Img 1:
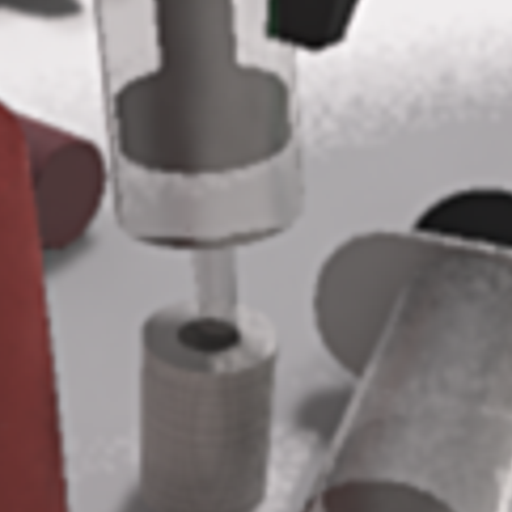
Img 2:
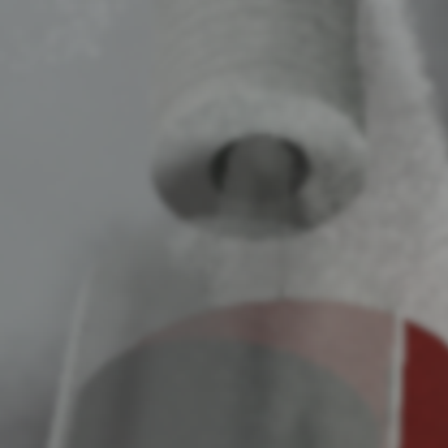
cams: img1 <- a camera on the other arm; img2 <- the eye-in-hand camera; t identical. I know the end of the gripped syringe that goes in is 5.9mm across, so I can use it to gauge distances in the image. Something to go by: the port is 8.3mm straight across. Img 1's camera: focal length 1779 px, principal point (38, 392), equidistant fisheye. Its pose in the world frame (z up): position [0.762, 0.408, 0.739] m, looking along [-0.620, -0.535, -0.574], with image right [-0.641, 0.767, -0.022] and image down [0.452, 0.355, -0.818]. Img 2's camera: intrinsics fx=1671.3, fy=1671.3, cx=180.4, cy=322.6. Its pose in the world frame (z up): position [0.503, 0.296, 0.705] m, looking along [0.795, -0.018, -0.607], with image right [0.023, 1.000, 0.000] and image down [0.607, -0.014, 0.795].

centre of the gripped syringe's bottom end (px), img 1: (218, 325)
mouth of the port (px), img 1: (209, 335)
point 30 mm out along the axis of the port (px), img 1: (216, 126)
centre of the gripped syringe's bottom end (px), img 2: (260, 155)
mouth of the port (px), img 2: (259, 169)
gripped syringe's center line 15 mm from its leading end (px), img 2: (242, 304)
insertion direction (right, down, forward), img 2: [0.00, -0.79, 0.61]
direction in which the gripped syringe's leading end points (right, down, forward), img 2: [0.12, -0.79, 0.60]
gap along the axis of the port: 0.4 mm
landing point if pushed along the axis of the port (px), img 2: (260, 151)
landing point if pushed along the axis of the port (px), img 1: (218, 328)
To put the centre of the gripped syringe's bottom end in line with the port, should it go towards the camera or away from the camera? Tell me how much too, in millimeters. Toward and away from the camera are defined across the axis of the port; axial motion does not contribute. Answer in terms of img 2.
2.1 mm away
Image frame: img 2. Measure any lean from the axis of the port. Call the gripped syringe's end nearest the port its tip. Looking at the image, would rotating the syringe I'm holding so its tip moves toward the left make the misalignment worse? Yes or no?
No
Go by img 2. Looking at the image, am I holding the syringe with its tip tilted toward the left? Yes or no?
No
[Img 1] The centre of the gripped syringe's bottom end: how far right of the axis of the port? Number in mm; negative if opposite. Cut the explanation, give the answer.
1.2
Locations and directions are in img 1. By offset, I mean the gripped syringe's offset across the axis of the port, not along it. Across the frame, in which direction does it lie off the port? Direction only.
right
